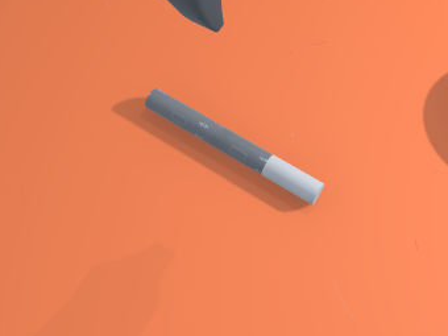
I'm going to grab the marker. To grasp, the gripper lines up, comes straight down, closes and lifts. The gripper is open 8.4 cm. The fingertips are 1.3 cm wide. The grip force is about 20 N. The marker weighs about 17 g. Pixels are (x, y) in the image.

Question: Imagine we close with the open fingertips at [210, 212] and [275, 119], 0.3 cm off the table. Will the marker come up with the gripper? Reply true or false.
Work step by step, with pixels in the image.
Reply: Way in: clear.
The fingers overlap it by 1.3 cm from their tips.
Width at the pads: 1.6 cm
Once gripped, the pads press on it head-on.
Weight: about 17 g
Center of mass: [231, 144], 1.5 cm horizontally from the middle of where it's gripped
The pads can hold that.
Answer: true
